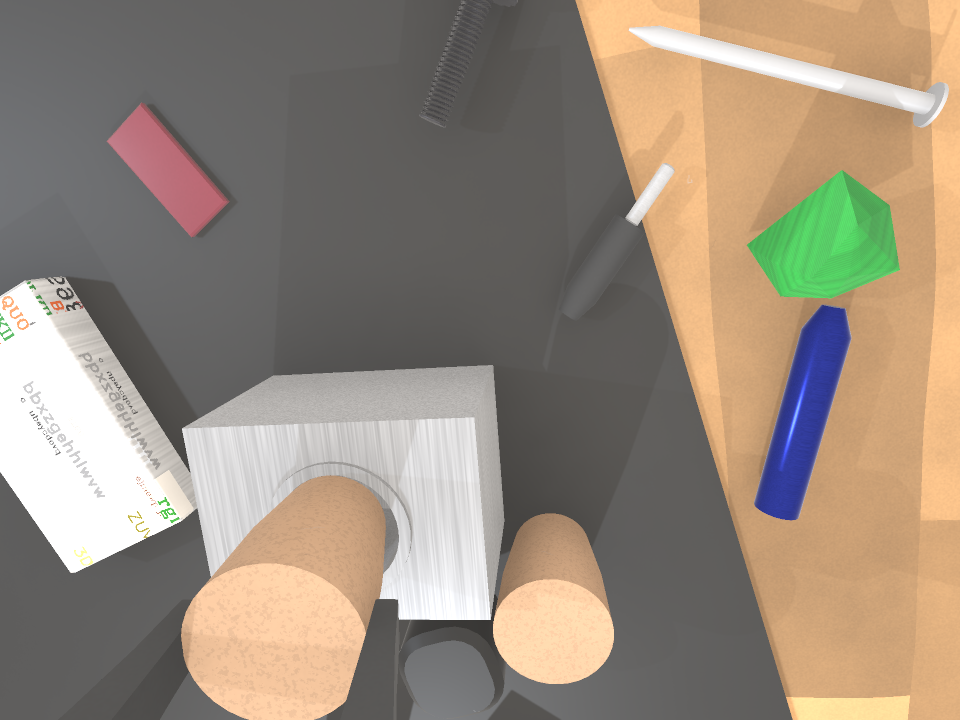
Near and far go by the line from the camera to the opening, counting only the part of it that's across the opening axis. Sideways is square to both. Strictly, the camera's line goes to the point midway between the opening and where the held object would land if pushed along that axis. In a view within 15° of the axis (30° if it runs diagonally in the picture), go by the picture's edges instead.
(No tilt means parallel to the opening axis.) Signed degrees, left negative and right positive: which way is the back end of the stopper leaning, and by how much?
+5°

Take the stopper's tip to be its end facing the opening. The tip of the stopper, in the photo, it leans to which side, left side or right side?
left

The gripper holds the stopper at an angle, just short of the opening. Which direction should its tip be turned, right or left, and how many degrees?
Right, 5 degrees

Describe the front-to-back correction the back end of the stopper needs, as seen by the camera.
Leaning away from the camera

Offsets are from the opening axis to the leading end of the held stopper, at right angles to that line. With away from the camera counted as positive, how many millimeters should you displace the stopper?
4 mm

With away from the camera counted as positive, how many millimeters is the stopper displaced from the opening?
-4 mm

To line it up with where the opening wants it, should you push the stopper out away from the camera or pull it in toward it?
Push out
